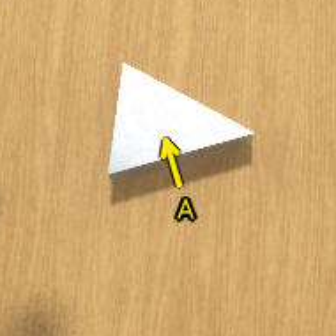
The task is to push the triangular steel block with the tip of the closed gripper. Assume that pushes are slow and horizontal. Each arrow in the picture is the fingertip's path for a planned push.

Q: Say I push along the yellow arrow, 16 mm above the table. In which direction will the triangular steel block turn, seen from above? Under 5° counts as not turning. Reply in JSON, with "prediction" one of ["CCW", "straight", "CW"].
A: {"prediction": "straight"}

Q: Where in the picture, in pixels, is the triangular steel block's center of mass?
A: (162, 129)
